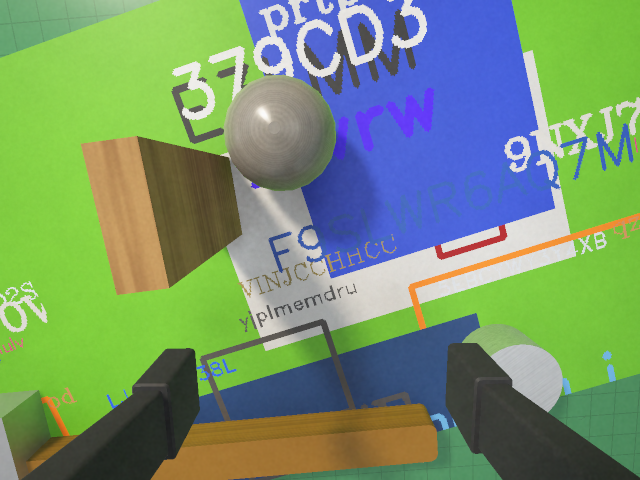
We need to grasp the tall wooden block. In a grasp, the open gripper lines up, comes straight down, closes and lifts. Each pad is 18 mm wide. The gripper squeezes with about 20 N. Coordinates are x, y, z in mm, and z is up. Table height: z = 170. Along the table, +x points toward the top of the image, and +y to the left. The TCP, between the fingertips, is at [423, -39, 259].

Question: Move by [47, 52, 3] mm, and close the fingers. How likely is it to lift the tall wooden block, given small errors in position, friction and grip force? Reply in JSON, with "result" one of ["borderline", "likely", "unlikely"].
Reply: {"result": "borderline"}

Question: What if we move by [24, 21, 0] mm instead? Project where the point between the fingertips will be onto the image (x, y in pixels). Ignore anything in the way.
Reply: [248, 301]

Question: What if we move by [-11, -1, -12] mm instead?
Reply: [325, 388]

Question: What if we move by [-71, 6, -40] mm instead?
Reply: [307, 477]

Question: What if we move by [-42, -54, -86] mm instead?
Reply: [418, 362]
